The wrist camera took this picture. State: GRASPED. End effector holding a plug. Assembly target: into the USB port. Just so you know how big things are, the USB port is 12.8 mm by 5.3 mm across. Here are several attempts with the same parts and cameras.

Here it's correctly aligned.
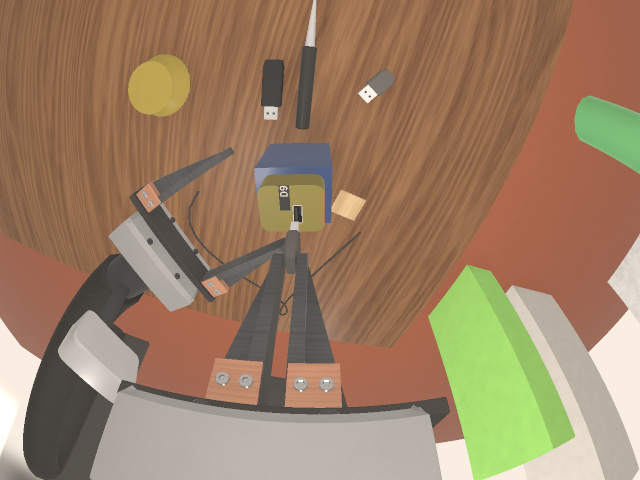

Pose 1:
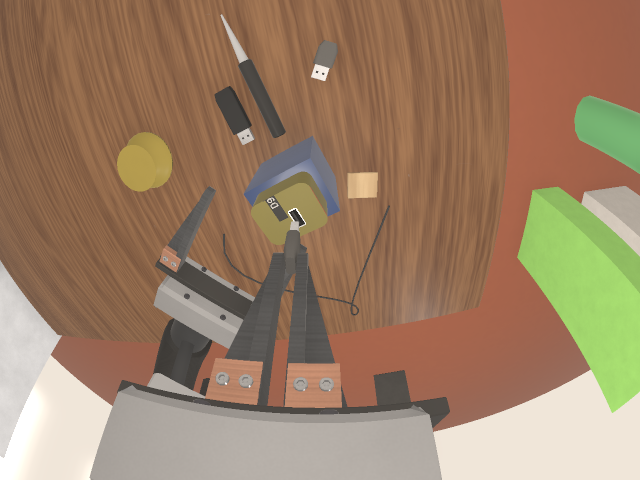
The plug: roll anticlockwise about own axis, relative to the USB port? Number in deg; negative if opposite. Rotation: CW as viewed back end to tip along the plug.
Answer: -28

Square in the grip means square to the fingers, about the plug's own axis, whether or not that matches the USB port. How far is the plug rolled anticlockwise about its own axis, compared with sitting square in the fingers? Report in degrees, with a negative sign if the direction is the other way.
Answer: 0

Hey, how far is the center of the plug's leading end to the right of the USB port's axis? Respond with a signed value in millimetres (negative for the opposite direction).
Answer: 0.0

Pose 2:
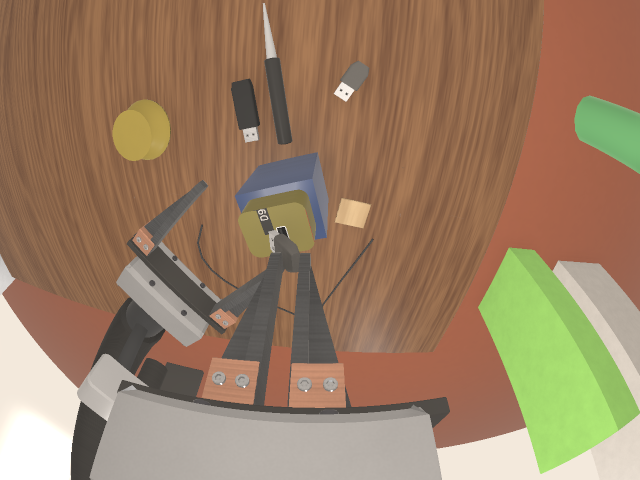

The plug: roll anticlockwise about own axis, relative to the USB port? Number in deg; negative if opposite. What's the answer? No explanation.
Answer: -13

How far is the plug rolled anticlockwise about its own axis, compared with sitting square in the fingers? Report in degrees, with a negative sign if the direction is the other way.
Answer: 2

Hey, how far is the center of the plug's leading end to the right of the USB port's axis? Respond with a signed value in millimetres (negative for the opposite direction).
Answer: -5.6

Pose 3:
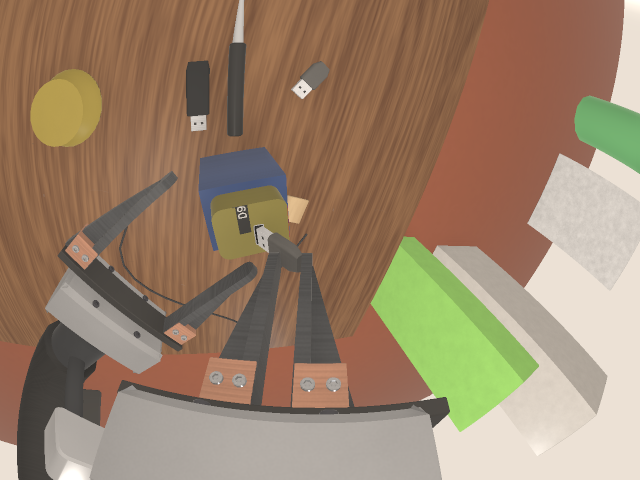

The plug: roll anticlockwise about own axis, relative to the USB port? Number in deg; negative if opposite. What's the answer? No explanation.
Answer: 0

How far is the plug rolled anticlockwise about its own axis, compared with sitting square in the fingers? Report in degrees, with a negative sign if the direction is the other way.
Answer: -2

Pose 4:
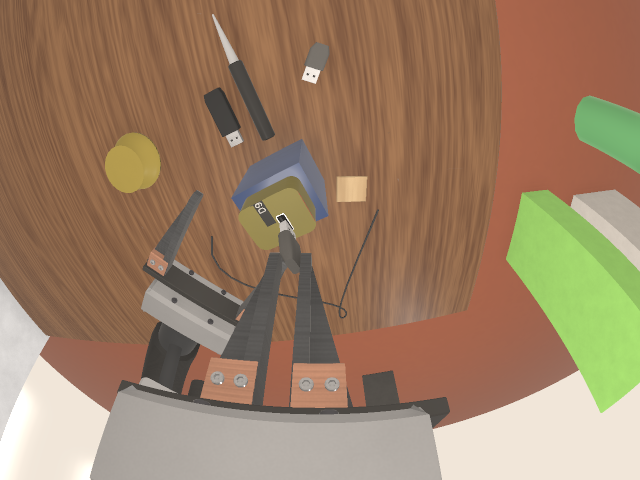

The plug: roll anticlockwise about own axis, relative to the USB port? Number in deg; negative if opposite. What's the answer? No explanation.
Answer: -1

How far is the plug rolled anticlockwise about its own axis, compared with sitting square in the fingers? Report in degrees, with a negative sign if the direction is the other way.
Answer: 25

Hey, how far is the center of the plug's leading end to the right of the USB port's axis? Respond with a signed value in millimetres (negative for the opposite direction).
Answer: 1.9

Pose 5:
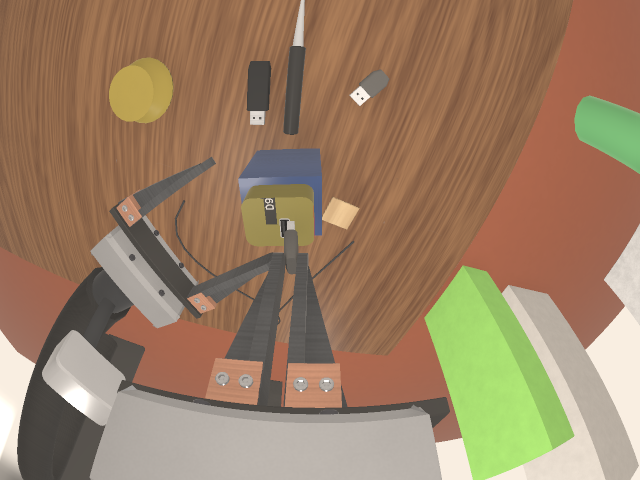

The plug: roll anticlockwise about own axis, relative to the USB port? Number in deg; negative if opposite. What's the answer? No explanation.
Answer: 0

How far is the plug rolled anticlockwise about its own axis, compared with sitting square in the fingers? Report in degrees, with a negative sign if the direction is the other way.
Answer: 0

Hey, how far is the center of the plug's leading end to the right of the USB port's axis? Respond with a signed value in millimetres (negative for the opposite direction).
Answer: 3.8
